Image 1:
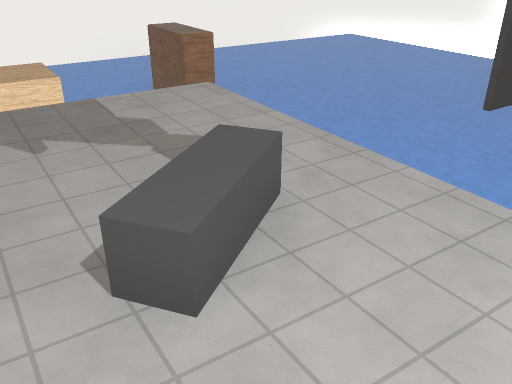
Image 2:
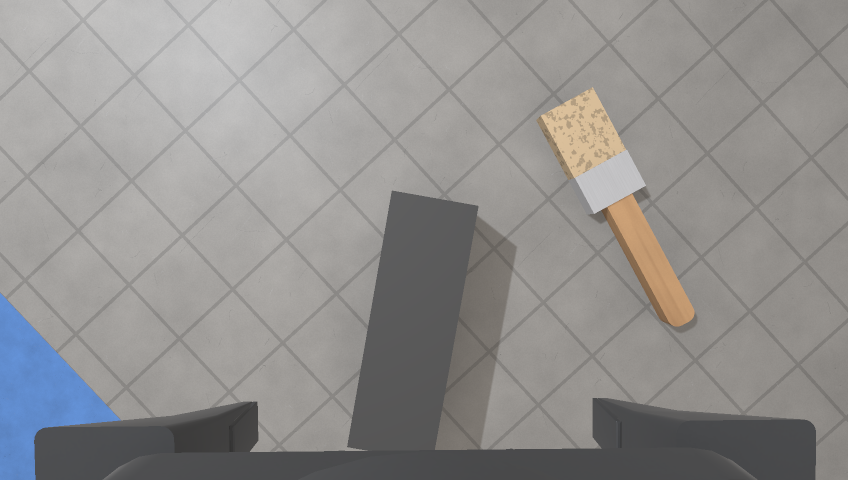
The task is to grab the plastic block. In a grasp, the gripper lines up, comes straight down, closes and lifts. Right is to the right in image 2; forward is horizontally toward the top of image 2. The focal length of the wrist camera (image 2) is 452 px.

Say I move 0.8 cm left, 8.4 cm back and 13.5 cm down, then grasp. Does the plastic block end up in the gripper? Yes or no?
No
